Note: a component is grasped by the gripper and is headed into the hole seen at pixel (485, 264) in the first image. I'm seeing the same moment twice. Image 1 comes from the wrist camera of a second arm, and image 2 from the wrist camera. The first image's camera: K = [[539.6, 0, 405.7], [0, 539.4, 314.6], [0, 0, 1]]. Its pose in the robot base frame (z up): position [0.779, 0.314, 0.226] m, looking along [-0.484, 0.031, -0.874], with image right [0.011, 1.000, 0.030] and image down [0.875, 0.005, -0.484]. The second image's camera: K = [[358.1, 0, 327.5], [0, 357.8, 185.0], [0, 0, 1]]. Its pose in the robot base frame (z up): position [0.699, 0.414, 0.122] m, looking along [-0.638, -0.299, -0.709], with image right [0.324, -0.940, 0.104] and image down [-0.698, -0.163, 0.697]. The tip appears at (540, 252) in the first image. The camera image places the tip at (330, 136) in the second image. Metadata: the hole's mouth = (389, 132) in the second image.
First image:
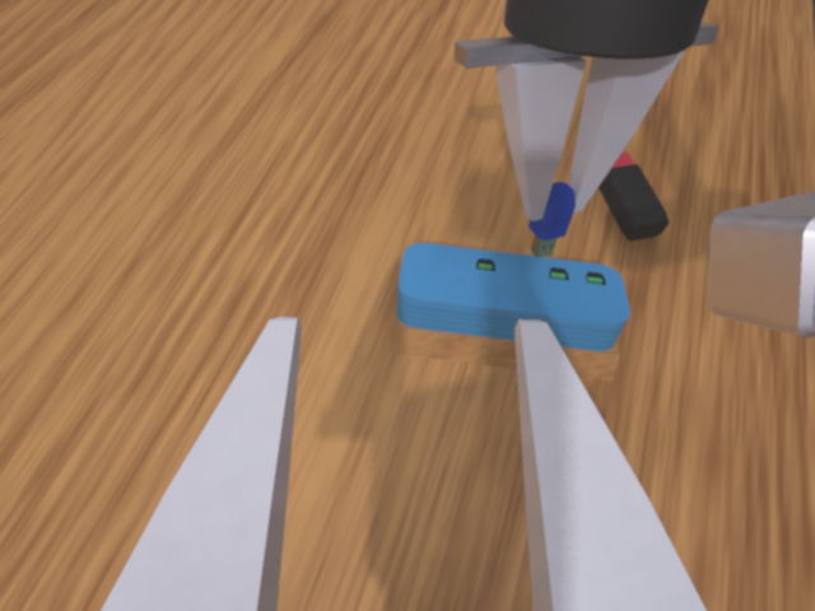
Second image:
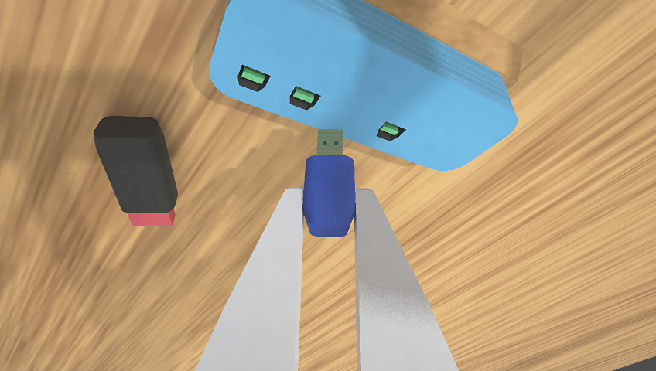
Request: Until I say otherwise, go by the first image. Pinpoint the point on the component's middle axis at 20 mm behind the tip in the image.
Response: (551, 215)
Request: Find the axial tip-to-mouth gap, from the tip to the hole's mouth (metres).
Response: 0.0097
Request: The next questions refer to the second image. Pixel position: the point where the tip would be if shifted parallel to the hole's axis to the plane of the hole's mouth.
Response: (330, 113)
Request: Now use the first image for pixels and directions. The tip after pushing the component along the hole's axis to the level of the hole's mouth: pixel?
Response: (535, 268)
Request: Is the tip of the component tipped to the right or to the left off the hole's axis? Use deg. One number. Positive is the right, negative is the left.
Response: 0
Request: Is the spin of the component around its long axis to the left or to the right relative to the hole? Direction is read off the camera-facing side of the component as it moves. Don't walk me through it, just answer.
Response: right
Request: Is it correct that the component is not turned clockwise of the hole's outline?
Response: Yes
